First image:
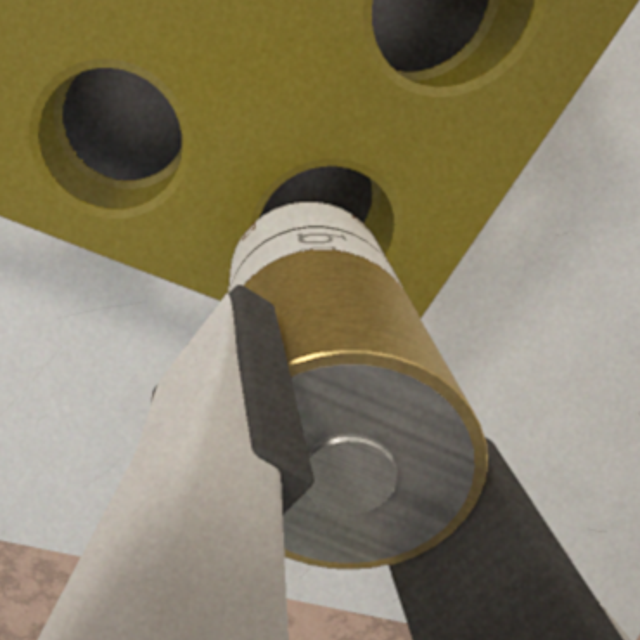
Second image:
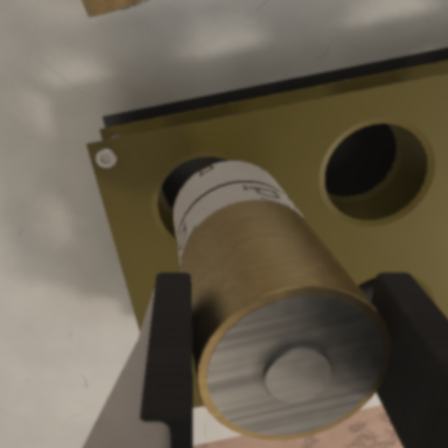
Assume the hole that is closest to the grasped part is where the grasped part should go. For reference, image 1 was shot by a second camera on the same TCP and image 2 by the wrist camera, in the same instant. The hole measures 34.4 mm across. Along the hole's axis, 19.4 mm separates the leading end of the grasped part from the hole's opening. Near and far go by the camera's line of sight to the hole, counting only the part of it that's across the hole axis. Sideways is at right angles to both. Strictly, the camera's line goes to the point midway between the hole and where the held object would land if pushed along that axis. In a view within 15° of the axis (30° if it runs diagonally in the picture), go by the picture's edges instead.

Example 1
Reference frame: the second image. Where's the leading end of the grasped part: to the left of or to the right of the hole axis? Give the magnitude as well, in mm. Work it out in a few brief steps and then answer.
Tip at (228, 213), hole at (207, 205)
Gap along the axis ≈ 19.4 mm
Pushed straight in, it lands at (223, 190)
Its miss has a component of 18.5 px to the right
Scale that way ≈ 2.95 px/mm
Offset = 18.5 / 2.95 = 6.3 mm
Answer: 6.3 mm right

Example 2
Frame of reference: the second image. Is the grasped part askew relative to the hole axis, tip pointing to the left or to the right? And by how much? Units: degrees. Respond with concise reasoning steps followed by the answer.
Tip at (228, 213)
50 mm back along its center line: (277, 326)
If it were straight, that would be at (253, 320)
The difference has a component of 22.8 px to the right
At about 5.36 px/mm, that's 22.8 / 5.36 = 4.3 mm
Its back end leans asin(4.3 / 50) = 5° that way, so its tip points to the left
Answer: 5° left

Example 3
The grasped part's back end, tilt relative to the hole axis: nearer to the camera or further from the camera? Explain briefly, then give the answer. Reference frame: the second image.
If it were straight, the grasped part would be seen about 24° from end-on
It's seen about 27° from end-on
Its back end leans 27 - 24 = 3° further from the camera, so its tip points nearer to the camera
Answer: further

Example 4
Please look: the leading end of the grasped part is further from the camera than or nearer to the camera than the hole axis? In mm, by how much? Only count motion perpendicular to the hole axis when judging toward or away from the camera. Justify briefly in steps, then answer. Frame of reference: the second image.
The second image: tip at (228, 213), hole at (207, 205)
The first image: tip at (305, 274), hole at (326, 233)
Let g be the gap along the axis, d the offset away from the second image's camera, and s the offset to the right in the second image
s ≈ 6.3 mm
In the second image it looks 3.0 mm out along the axis: 0.38 g + 0.92 d - 0.05 s = 3.0
In the first image it looks 6.7 mm out along the axis: 0.43 g - 0.59 d - 0.68 s = 6.7
Solving: g = 19.5 mm, d = -4.4 mm
Answer: 4.4 mm nearer
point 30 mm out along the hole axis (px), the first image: (350, 292)
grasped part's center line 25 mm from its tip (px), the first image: (317, 328)
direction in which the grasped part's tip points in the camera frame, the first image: [0.08, -0.34, 0.94]
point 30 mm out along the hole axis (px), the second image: (212, 247)
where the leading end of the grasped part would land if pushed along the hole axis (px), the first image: (295, 238)

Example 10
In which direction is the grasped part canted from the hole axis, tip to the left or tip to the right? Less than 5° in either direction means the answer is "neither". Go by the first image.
neither
